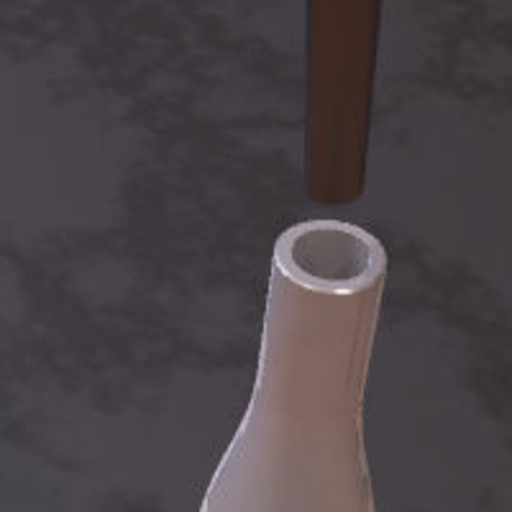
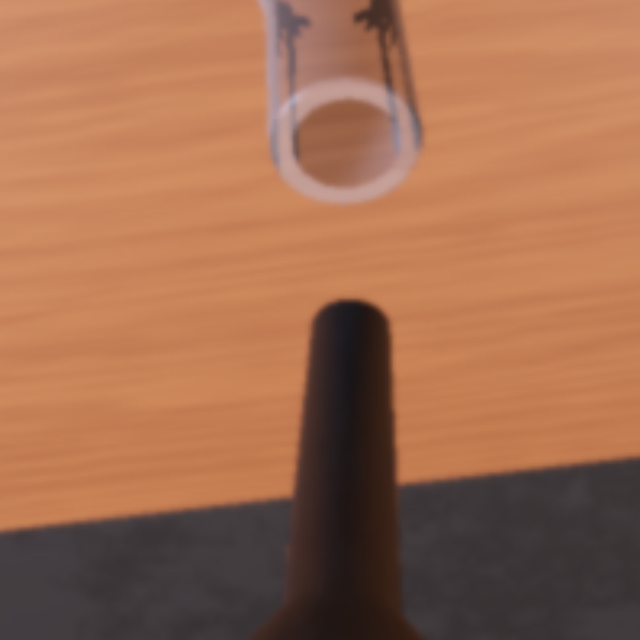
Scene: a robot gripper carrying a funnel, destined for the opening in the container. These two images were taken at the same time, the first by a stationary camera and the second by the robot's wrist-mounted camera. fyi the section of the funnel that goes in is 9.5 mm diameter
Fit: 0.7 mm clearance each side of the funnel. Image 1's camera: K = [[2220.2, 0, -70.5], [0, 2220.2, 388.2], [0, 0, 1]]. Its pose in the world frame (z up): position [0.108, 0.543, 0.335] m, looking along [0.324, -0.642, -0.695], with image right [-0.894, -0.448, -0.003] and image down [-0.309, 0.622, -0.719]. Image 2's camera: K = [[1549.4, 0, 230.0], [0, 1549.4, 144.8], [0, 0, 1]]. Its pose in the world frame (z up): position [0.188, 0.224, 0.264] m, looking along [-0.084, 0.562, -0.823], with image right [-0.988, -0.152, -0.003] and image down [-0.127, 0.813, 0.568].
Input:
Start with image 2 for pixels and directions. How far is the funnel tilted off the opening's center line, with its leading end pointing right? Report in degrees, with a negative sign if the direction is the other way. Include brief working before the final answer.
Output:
Leading end at (350, 329)
30 mm back along its center line: (342, 582)
If it were straight, that would be at (374, 584)
The difference has a component of 31.2 px left
At about 12.76 px/mm, that's 31.2 / 12.76 = 2.4 mm
Its rear end leans asin(2.4 / 30) = 5° that way, so its leading end points right
Answer: +5
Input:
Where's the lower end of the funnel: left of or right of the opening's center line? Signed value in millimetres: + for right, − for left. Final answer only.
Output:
-1.3
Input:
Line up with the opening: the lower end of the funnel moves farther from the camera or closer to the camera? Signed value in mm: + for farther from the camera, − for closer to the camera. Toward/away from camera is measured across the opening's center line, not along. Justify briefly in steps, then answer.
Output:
Image 2: leading end at (350, 329), opening at (346, 144)
Image 1: leading end at (333, 187), opening at (330, 254)
Let g be the gap along the axis, d the offset away from image 2's camera, and s the offset to the right in image 2
s ≈ -1.3 mm
In image 2 it looks 17.4 mm out along the axis: 0.57 g + 0.82 d + 0.01 s = 17.4
In image 1 it looks 8.6 mm out along the axis: 0.77 g - 0.64 d + 0.02 s = 8.6
Solving: g = 18.3 mm, d = 8.5 mm
Answer: -8.5
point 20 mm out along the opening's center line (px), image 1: (349, 138)
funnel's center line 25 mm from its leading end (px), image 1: (342, 24)
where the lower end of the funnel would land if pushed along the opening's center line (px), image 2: (340, 212)
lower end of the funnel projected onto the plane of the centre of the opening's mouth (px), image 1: (317, 293)
